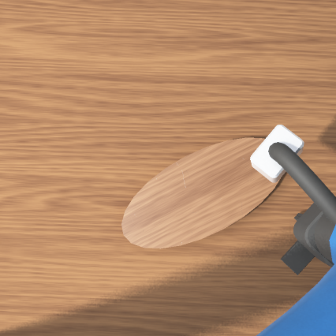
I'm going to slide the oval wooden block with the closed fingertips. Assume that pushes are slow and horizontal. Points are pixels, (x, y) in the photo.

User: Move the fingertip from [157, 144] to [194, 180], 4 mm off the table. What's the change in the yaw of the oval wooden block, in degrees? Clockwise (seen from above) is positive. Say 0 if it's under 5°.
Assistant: 0
